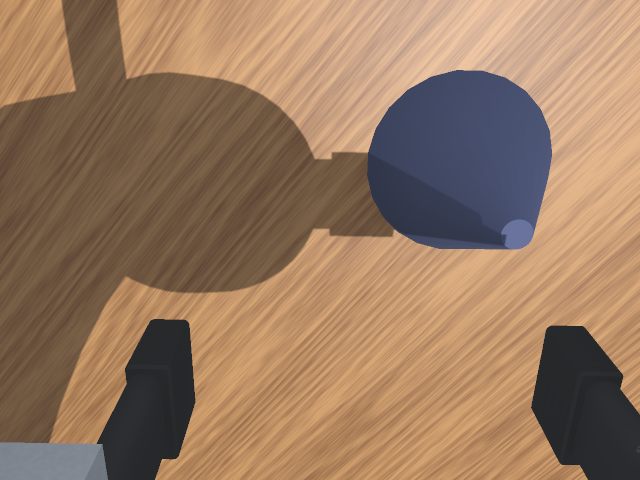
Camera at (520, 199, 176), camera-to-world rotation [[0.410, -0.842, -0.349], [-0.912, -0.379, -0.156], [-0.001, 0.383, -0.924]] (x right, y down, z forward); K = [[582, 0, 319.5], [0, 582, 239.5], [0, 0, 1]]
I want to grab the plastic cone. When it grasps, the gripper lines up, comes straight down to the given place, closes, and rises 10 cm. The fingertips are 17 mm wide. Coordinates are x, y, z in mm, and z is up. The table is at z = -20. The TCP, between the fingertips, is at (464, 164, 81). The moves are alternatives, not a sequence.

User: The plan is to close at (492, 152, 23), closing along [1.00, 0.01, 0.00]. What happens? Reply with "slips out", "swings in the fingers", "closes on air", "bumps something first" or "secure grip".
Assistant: slips out

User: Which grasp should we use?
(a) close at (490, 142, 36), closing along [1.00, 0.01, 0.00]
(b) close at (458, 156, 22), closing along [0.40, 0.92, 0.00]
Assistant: (a)

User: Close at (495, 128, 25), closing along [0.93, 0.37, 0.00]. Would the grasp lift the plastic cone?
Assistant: Yes.

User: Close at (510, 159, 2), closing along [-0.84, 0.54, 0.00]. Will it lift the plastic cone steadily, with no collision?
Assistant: No.

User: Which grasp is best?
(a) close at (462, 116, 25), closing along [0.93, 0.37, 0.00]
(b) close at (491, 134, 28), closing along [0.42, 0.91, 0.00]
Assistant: (b)

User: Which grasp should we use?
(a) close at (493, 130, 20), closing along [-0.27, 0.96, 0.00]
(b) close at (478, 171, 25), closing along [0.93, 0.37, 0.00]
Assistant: (a)
